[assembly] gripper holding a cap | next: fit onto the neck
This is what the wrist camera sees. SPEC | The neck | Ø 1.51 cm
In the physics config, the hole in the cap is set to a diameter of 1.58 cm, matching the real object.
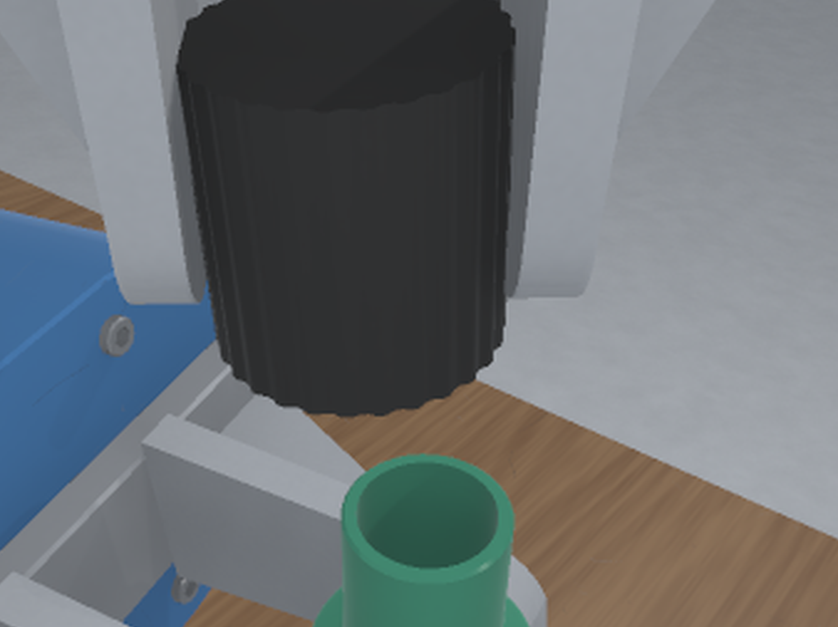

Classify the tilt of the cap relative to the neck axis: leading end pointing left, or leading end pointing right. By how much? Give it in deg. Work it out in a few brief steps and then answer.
Leading end at x=360, y=321
20 mm back along its center line: x=345, y=78
If it were straight, that would be at x=357, y=80
The difference has a component of 12.2 px left
At about 15.32 px/mm, that's 12.2 / 15.32 = 0.8 mm
Its tail end leans asin(0.8 / 20) = 2° that way, so its leading end points right
Answer: Right, 2°
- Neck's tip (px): x=427, y=512
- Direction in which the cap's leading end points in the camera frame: [0.06, 0.80, 0.60]
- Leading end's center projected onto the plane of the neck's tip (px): x=362, y=513
